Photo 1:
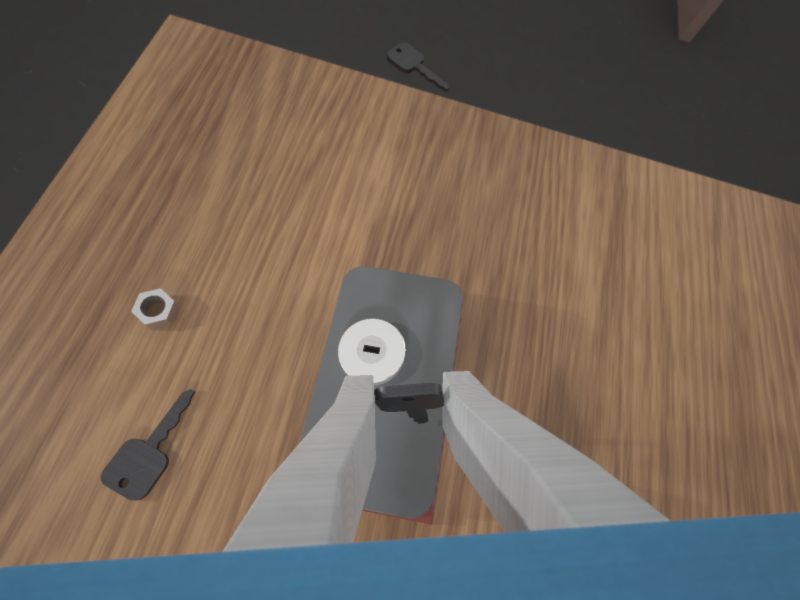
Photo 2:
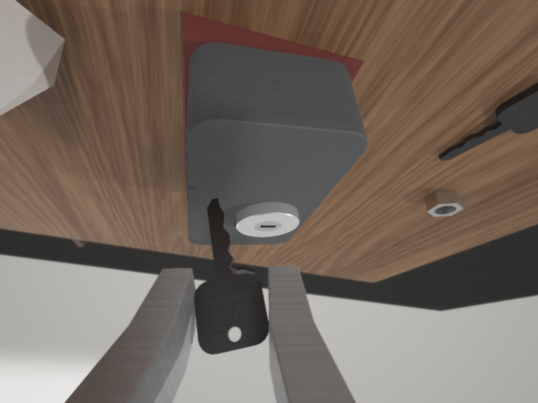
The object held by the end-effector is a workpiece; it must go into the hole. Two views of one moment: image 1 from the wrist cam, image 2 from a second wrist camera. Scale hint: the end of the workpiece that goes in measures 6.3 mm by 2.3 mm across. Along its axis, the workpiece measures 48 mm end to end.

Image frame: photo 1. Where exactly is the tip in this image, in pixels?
(420, 420)
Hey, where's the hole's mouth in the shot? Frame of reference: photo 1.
(371, 349)
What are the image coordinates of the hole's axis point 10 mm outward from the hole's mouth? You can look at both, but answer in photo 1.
(369, 341)
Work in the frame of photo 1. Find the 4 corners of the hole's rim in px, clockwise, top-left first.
(364, 344), (380, 347), (379, 354), (362, 351)
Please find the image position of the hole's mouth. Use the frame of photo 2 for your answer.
(268, 226)
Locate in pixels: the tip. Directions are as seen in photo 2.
(215, 199)
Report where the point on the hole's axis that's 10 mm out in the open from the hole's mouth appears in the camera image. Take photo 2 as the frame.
(270, 248)
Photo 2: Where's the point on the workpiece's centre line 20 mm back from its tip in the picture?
(223, 255)
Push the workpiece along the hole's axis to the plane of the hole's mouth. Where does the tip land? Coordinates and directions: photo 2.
(215, 199)
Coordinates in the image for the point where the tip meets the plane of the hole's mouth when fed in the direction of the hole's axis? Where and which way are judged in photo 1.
(420, 420)
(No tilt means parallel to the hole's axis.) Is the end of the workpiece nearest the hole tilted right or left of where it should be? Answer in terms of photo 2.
left
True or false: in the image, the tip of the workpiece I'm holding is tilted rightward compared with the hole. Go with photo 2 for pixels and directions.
False
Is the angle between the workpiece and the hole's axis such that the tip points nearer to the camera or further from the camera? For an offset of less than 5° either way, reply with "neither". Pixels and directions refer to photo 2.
neither
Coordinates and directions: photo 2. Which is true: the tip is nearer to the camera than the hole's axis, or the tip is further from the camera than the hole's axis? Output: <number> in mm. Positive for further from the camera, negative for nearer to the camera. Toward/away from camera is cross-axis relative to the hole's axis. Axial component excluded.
-28.8
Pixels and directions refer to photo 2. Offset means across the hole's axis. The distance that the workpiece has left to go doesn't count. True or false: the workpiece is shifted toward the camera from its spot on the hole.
True
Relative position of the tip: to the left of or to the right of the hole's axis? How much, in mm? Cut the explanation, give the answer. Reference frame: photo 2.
Left, 19.8 mm
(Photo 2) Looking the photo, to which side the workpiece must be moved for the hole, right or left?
Right
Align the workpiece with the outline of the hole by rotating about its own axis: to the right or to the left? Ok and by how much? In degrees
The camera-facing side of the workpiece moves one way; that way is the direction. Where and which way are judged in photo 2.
Right, 14°
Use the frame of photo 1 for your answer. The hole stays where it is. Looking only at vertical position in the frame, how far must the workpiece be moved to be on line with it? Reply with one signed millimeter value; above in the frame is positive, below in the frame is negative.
+28.8 mm
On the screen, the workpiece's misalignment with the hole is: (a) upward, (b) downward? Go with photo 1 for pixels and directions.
(b) downward
